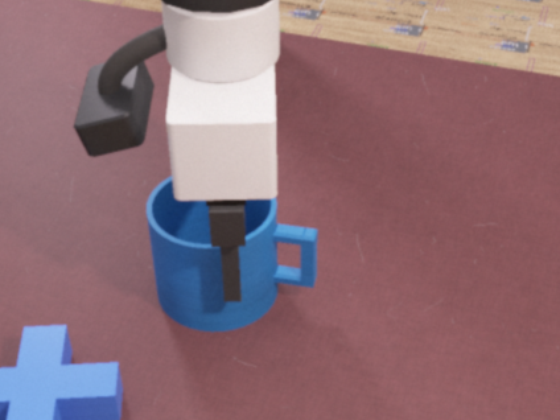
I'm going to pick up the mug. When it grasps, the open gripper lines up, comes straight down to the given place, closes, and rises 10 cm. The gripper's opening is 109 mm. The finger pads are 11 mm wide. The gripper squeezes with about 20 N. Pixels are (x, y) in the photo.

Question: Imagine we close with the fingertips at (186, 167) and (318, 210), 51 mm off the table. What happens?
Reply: The fingers miss it, and close on air.
